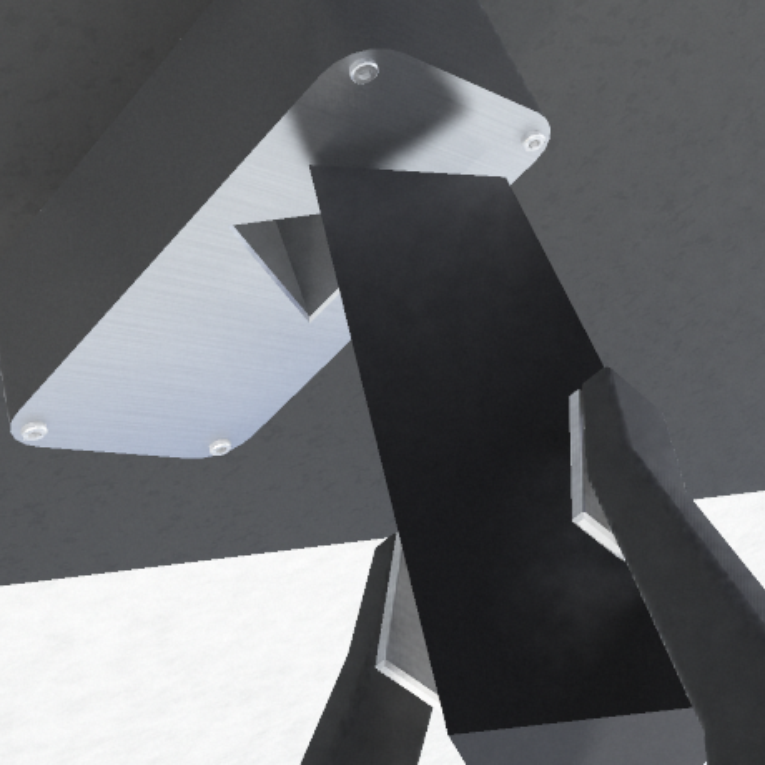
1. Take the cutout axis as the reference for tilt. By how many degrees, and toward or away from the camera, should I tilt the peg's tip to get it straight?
21 degrees, toward the camera.
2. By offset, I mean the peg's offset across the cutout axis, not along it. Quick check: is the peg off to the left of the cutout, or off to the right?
It's off to the right.
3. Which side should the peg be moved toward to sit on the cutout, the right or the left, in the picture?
left
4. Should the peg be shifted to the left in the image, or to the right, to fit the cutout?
It should be shifted to the left.
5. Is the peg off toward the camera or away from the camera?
toward the camera
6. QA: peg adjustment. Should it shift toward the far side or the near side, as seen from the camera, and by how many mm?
Far side, 10.7 mm
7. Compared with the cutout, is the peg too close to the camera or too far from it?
Too close
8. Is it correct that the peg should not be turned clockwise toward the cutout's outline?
Yes
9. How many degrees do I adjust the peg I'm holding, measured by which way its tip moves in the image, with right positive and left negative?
-3°
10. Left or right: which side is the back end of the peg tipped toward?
Left
